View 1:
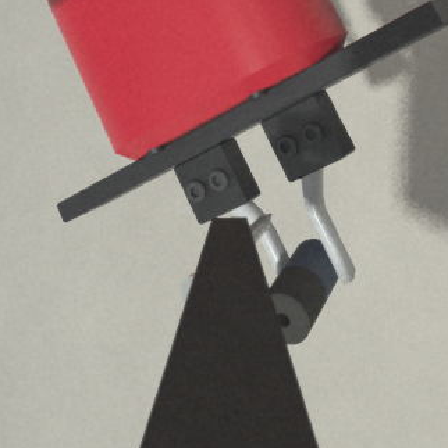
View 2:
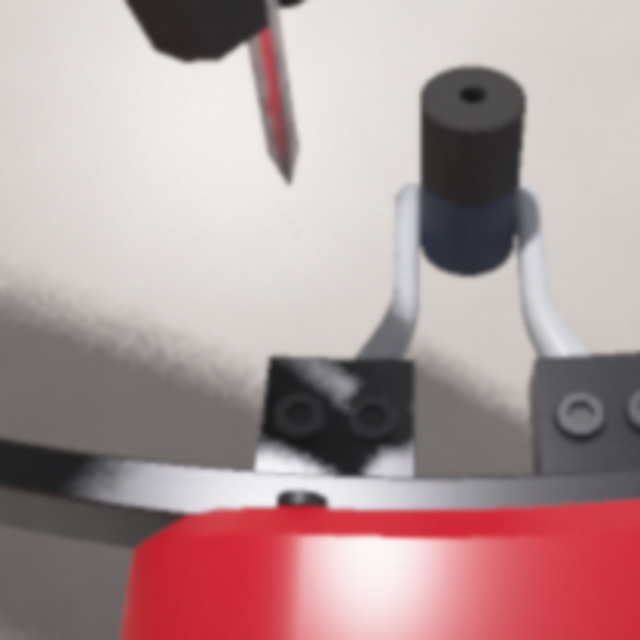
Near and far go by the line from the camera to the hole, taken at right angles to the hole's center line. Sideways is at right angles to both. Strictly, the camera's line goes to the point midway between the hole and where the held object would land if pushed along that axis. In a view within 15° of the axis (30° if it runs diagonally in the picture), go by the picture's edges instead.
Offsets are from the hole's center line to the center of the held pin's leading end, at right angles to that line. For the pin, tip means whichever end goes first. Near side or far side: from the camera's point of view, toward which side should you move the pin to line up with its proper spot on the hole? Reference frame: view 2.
Far side
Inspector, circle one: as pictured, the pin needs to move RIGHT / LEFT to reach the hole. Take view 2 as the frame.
Right
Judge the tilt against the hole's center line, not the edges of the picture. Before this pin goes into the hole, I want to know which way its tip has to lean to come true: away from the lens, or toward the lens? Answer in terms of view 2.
Toward the lens
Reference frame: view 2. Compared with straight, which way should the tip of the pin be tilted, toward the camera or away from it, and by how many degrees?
Toward the camera, 3°
